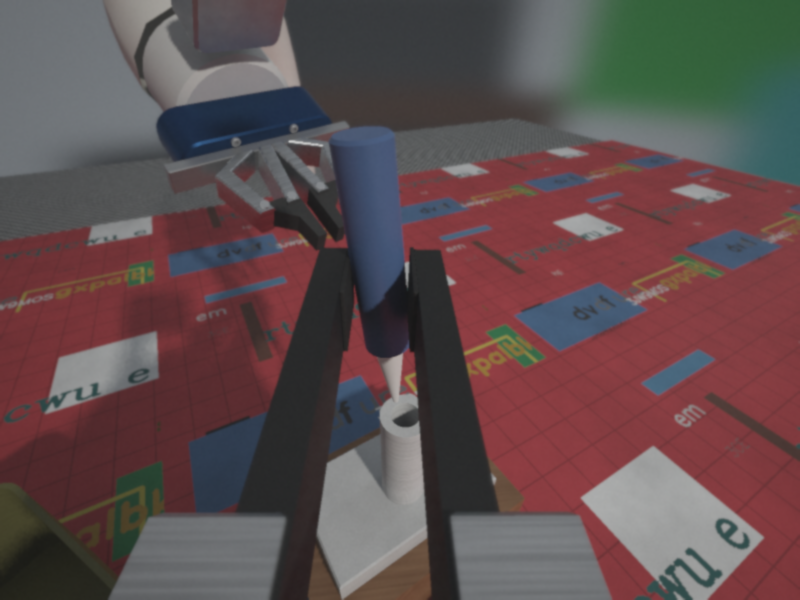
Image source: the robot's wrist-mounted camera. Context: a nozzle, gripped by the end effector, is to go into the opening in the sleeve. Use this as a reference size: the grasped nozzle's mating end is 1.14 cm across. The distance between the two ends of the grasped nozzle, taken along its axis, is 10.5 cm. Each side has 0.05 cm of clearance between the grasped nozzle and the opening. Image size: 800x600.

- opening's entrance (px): (405, 414)
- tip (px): (395, 400)
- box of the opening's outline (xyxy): [390, 402, 420, 427]
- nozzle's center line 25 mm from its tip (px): (390, 358)
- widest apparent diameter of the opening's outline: 30 px
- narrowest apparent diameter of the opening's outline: 25 px
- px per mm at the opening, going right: 2.4
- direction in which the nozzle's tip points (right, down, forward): [0.08, 0.80, 0.59]
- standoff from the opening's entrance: 4.7 mm
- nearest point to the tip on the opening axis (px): (405, 407)
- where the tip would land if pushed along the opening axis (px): (395, 407)

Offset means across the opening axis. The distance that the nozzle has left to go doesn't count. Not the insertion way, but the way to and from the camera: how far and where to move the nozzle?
3.5 mm closer to the camera

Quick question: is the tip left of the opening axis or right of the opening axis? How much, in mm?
4.2 mm left

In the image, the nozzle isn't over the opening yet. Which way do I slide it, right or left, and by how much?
Right, 4.2 mm

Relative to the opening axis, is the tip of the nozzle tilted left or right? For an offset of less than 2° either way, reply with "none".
right

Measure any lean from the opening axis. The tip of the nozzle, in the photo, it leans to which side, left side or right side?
right
